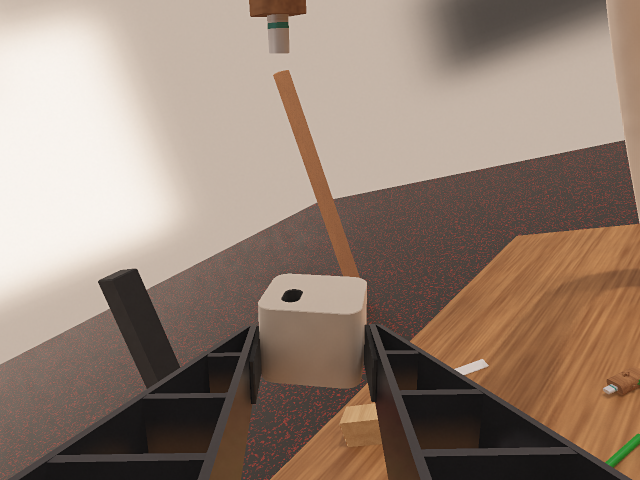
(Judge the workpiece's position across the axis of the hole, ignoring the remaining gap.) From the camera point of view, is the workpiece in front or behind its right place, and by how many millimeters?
In front, 6 mm
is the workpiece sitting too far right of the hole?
no
